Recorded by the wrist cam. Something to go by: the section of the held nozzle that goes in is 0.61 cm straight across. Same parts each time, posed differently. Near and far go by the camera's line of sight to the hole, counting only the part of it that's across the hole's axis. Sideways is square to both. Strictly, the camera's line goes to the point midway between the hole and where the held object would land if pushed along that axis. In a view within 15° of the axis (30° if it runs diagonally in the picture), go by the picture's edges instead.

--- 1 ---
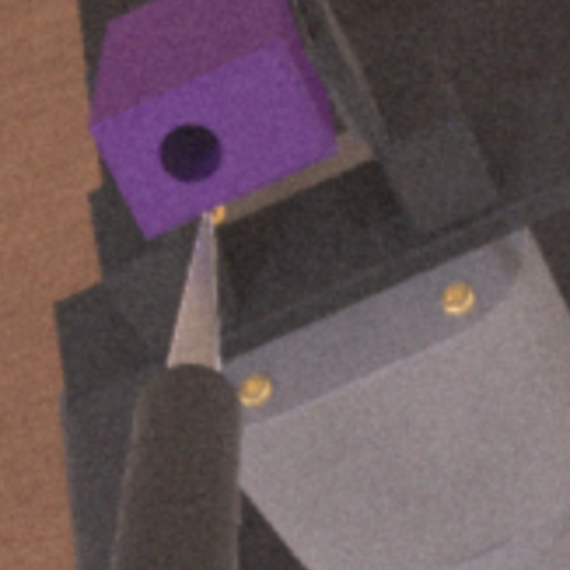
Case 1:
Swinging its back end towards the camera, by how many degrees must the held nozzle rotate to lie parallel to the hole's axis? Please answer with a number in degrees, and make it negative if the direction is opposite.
0
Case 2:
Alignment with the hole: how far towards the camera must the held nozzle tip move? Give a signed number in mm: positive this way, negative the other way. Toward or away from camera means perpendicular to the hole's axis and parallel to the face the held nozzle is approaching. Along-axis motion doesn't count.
4.0
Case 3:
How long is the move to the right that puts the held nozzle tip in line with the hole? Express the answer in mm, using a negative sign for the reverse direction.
-2.3
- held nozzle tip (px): (208, 216)

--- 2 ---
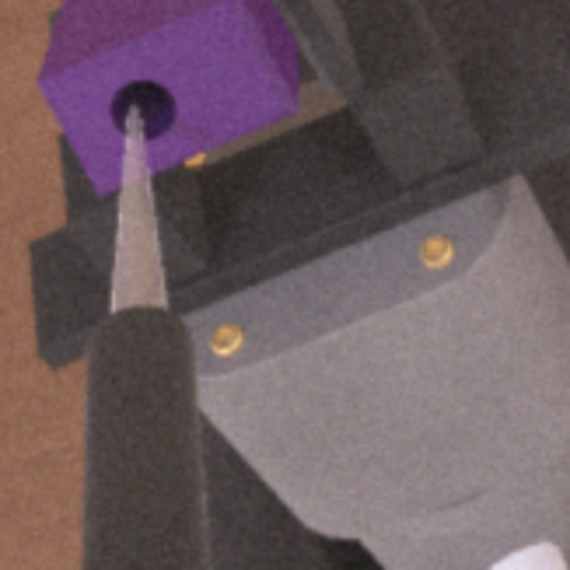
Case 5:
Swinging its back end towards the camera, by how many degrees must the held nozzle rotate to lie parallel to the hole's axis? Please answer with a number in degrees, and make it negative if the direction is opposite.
5
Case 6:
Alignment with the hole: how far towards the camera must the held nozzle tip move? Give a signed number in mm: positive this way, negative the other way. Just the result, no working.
-1.5
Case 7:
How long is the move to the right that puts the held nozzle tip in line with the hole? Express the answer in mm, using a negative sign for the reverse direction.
1.1
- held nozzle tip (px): (134, 110)

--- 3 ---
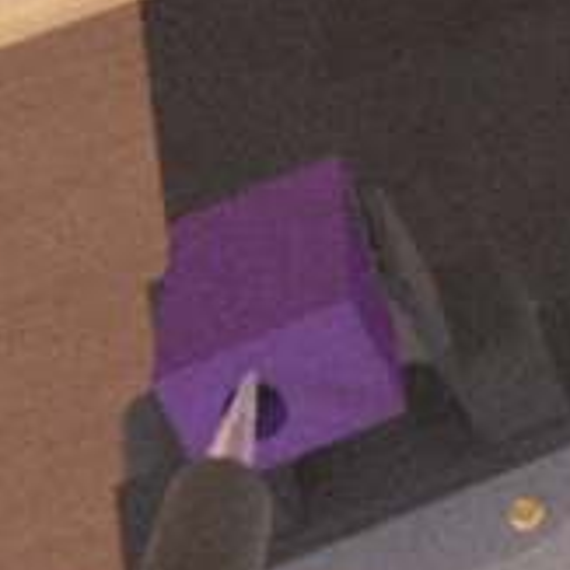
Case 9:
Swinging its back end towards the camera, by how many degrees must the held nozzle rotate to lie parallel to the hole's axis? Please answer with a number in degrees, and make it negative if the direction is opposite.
-15
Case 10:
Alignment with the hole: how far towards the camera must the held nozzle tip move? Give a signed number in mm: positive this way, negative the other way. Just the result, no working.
-5.2
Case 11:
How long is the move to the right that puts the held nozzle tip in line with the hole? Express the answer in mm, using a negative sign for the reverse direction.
0.6
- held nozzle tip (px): (251, 375)

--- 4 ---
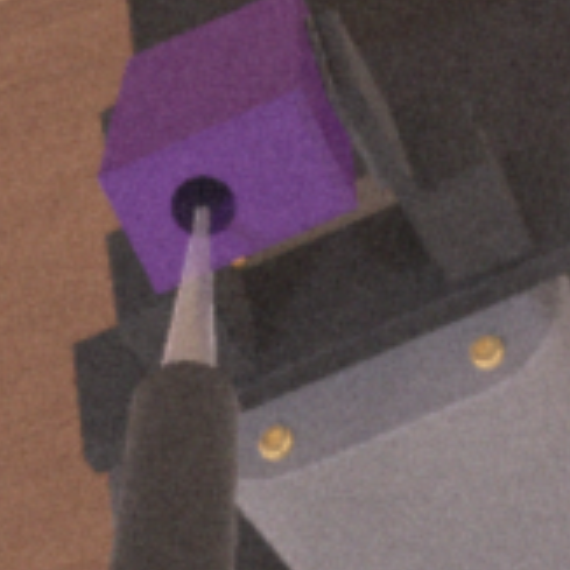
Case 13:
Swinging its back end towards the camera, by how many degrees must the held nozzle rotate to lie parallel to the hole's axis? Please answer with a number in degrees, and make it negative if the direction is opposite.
0
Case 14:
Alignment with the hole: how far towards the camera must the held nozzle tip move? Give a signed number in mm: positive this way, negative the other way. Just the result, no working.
0.5
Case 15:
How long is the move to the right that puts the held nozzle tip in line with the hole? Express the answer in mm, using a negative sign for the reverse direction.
0.1
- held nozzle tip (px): (202, 211)

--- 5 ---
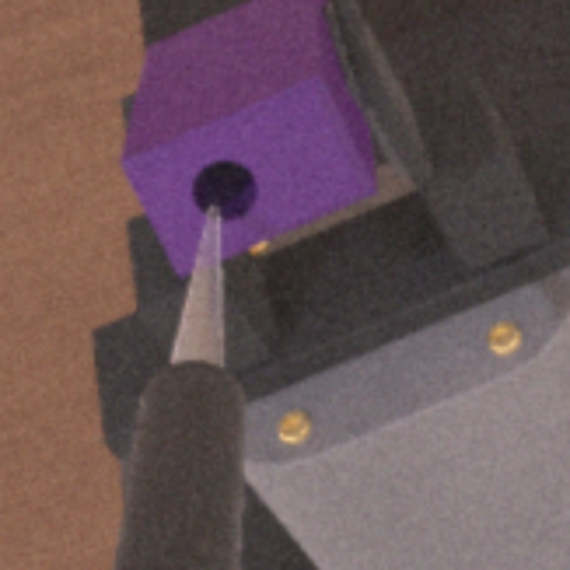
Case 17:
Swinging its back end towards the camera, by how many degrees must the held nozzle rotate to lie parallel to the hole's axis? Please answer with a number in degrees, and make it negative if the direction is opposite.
0
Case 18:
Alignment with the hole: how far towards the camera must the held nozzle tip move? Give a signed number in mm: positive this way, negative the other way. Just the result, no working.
1.4
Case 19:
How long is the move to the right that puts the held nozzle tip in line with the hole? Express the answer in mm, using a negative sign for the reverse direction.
1.1
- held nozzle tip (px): (214, 210)

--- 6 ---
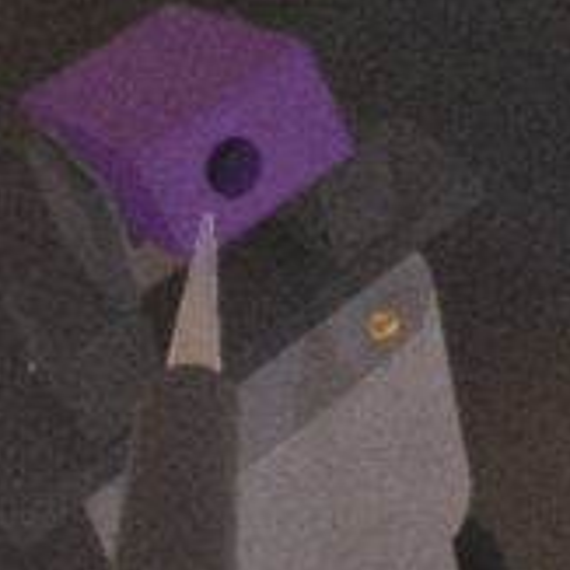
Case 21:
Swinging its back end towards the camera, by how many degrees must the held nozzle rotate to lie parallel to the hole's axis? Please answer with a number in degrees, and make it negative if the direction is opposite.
-19
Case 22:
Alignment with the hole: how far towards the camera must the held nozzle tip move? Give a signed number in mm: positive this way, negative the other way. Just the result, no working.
-3.8
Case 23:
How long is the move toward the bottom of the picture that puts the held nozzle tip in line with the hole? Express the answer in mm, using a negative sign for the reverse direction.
-6.7
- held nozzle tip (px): (208, 216)

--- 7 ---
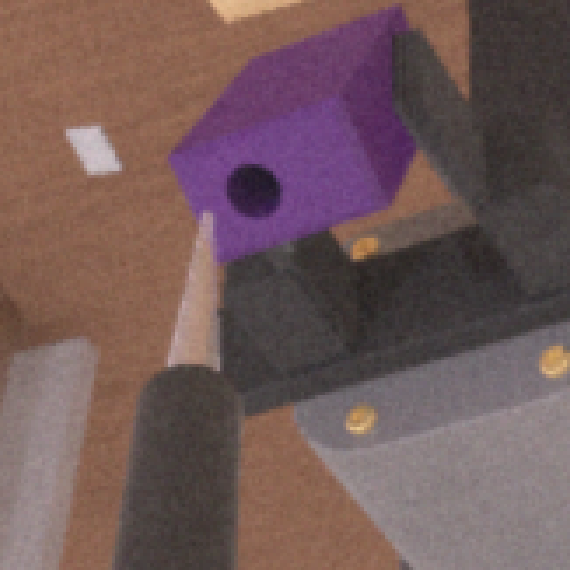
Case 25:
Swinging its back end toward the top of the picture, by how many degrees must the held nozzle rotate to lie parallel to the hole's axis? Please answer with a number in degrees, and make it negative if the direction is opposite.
0
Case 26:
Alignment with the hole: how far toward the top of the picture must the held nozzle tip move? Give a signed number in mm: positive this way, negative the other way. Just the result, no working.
-8.1
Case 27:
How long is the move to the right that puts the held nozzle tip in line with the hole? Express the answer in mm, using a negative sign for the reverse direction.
-1.8
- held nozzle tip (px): (208, 216)

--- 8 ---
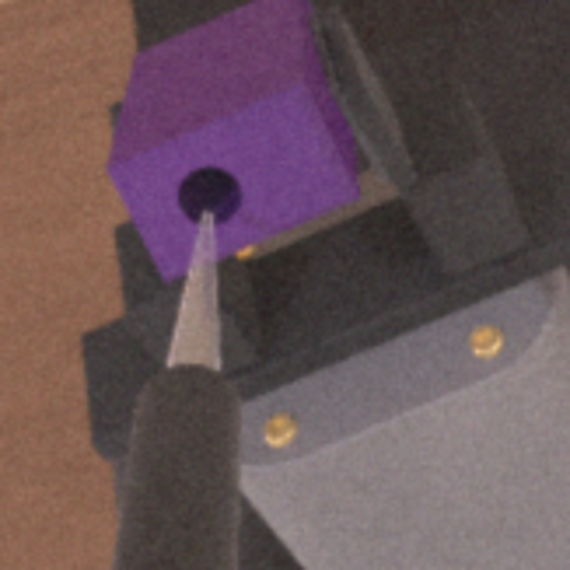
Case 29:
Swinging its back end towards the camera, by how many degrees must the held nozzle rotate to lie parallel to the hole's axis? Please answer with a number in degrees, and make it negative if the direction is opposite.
0
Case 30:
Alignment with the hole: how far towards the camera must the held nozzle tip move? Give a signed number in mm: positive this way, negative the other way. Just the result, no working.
0.0
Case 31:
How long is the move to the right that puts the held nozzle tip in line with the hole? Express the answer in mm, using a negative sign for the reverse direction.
0.0
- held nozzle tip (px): (208, 216)
